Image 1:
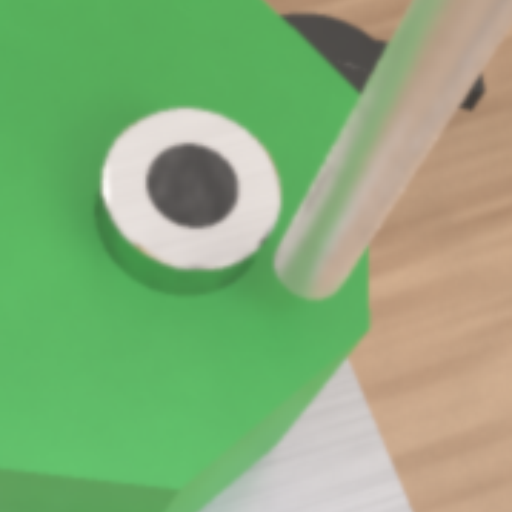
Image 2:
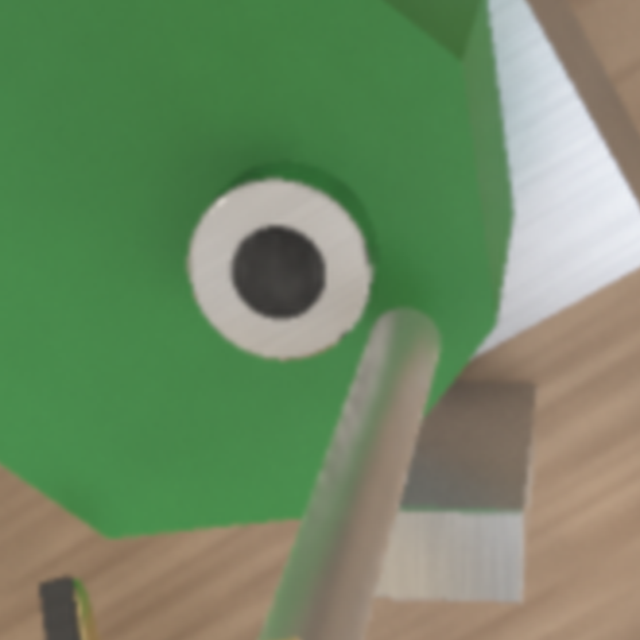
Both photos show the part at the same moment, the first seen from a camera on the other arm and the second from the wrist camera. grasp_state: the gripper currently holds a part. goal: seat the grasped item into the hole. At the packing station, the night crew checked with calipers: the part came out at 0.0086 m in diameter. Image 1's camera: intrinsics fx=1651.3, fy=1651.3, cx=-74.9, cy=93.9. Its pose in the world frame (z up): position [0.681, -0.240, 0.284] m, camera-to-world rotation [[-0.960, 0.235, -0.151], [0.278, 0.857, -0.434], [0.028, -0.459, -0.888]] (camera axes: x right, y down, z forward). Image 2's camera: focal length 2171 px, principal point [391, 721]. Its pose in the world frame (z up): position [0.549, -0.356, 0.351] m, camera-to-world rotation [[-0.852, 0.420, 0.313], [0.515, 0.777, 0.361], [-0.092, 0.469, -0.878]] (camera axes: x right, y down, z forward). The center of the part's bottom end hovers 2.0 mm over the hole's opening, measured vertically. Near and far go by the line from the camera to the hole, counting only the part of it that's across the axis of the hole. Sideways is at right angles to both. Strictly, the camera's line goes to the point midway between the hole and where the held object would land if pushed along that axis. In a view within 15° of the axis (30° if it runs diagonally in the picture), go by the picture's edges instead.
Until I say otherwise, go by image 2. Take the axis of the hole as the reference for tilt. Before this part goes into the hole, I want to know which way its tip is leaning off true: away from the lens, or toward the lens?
Away from the lens

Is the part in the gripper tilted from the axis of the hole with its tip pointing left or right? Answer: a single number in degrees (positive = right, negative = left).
1

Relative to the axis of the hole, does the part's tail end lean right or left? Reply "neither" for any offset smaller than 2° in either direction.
neither

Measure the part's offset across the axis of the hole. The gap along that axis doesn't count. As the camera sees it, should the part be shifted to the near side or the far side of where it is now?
the near side
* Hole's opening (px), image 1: [192, 185]
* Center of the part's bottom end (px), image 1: [310, 265]
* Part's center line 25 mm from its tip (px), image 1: [364, 174]
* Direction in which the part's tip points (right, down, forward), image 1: [-0.03, 0.49, 0.87]
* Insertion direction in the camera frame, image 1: [-0.03, 0.46, 0.89]
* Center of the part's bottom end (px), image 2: [405, 342]
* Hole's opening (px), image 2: [278, 273]
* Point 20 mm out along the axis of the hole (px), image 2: [254, 323]
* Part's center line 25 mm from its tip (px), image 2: [385, 407]
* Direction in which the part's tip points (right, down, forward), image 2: [0.10, -0.44, 0.89]
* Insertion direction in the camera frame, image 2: [0.09, -0.47, 0.88]
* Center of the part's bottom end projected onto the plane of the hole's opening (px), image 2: [406, 337]
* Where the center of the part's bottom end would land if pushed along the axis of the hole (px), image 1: [306, 272]

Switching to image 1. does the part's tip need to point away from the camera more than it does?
yes
